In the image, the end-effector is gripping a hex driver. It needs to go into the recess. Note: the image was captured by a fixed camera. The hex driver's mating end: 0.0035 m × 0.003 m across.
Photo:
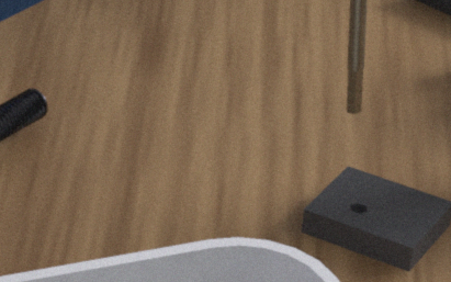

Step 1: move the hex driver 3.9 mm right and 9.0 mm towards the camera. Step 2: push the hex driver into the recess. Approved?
No. That move goes the wrong way. Tilt the hex driver's upper end 4° right, pivoting on its tip. Move the hex driver 3.9 mm right and 9.0 mm away from the camera. Then slide it straight in.

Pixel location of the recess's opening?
(358, 208)

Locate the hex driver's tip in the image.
(353, 111)

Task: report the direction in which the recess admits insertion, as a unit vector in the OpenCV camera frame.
[-0.02, 0.79, 0.61]

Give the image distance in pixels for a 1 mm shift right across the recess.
4.5

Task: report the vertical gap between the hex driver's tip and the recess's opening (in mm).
29.7 mm

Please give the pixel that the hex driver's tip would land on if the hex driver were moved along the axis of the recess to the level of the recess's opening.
(338, 228)
